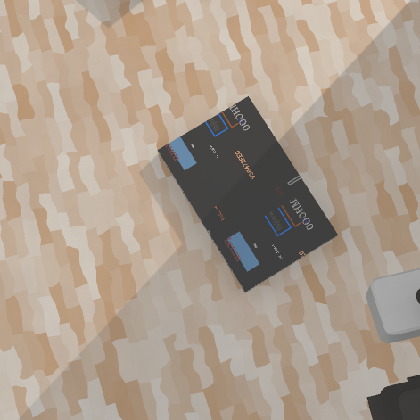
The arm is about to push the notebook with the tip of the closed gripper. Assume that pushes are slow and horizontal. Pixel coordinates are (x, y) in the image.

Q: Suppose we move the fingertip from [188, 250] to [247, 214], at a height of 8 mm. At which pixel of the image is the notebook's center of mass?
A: [246, 193]

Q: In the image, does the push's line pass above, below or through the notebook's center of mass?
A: Below it

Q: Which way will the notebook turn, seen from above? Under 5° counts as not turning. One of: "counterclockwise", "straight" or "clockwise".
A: counterclockwise
